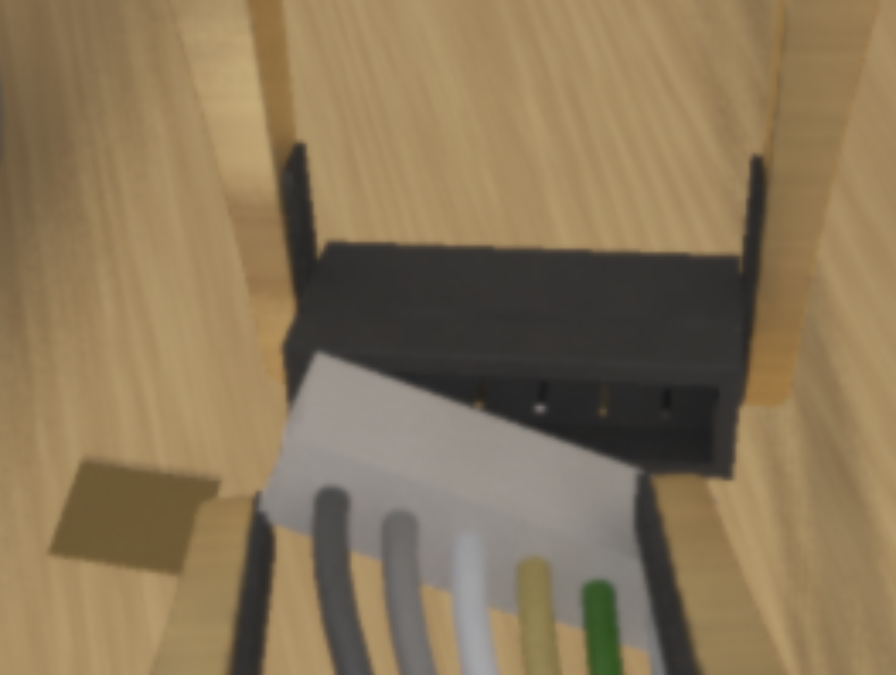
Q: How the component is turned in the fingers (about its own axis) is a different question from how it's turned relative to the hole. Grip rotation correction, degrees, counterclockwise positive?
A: +25°

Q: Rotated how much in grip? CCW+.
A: -25°

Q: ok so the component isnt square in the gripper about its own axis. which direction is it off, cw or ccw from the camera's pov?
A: cw

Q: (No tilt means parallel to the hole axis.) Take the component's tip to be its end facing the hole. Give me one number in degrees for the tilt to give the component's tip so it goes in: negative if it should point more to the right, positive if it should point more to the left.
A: -5°

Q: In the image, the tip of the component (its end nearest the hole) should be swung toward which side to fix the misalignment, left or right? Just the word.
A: right

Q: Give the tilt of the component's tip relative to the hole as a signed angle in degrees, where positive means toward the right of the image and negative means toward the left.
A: -5°

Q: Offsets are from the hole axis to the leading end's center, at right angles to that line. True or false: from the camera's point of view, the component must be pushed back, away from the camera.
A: True

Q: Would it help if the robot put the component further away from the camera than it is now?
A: Yes

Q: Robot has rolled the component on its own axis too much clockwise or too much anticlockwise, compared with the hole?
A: clockwise

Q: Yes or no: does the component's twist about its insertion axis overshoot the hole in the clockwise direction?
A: Yes

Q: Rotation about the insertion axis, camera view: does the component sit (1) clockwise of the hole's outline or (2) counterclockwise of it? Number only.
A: 1
